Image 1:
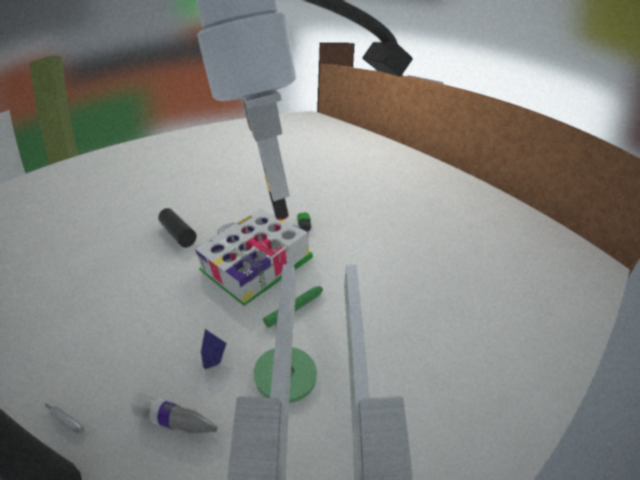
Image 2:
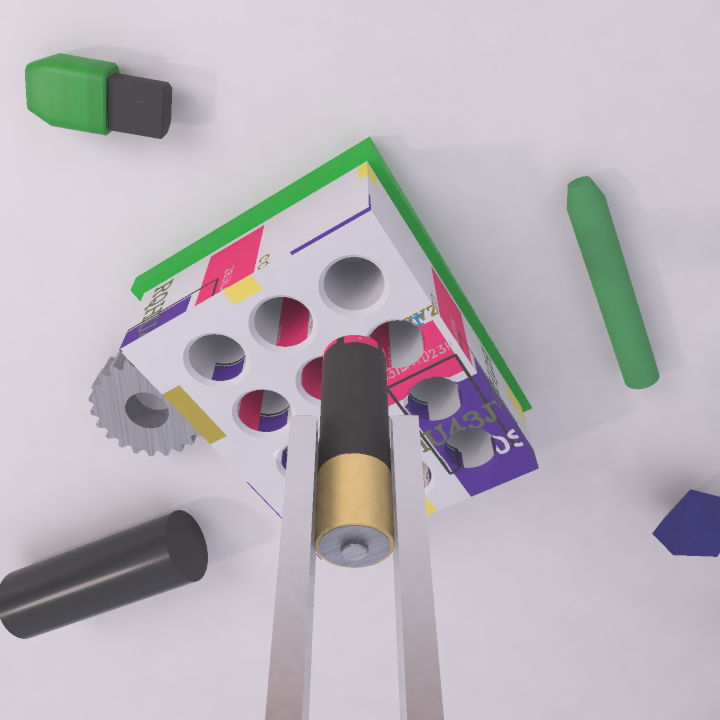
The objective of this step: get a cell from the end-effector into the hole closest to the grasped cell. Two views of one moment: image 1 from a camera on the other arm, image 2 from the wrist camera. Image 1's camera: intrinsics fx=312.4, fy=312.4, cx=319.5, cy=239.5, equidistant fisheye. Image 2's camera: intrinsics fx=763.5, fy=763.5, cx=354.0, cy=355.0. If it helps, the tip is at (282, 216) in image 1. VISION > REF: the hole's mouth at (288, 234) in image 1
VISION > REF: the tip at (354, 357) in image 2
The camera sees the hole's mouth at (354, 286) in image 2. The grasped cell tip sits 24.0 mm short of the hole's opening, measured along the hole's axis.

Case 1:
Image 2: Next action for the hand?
Tilt the cell's rear end 7° to the near side, pivoting on its tip. Shift the cell 5 mm to the near side. Then guide it straight in.
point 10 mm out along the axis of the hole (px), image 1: (287, 226)
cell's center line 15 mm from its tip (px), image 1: (279, 204)
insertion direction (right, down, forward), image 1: [0.01, 0.79, 0.61]
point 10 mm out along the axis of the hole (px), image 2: (354, 307)
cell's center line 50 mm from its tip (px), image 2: (354, 547)
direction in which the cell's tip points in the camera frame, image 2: [0.00, -0.67, 0.74]
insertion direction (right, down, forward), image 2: [0.00, -0.57, 0.82]
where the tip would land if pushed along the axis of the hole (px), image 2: (354, 302)
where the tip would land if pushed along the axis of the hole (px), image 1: (284, 235)
